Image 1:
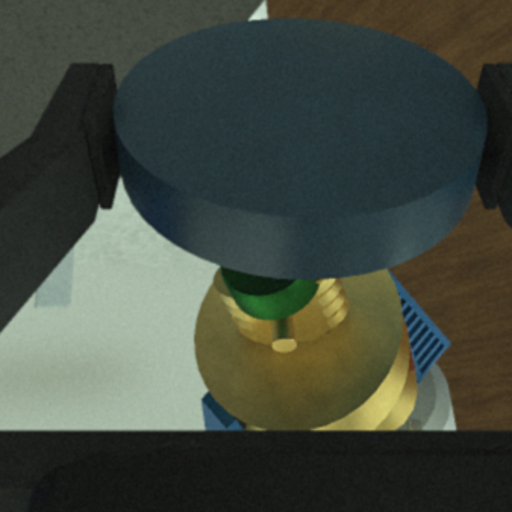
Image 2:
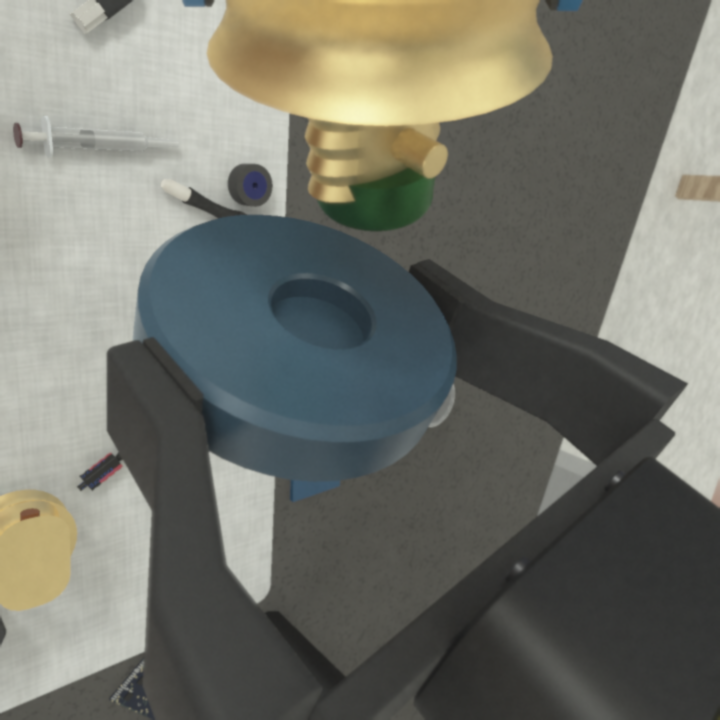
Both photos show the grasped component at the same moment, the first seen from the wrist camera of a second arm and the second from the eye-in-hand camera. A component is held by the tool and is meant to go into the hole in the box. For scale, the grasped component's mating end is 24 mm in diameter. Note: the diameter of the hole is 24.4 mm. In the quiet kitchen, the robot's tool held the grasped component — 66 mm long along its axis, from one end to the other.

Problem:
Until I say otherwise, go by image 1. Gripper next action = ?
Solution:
Swing the component's tail end 16° left and 10° towards the camera, pivoting on its leading end. Move the component 4 mm right and 1 mm towards the camera. Then slide it straight in.
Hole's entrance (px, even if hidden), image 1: (285, 161)
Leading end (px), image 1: (265, 253)
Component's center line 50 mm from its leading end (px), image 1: (309, 352)
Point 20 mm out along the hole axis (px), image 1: (283, 229)
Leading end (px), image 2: (374, 198)
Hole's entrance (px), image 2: (323, 309)
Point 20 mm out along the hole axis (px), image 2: (349, 239)
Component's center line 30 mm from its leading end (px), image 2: (379, 46)
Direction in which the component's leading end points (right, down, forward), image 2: [-0.01, 0.67, 0.74]
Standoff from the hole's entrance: 29 mm
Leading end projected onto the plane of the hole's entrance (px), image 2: (334, 302)
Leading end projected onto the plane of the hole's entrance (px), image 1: (266, 158)

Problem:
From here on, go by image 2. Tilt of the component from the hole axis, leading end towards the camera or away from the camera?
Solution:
Away

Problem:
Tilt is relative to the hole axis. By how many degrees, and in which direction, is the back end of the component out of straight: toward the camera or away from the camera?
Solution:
8°, toward the camera

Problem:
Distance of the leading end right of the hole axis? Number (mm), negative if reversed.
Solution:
+2

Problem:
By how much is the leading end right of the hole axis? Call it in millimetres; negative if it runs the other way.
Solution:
+2

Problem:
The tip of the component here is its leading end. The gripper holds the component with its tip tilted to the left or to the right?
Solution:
The tip is tilted to the right.
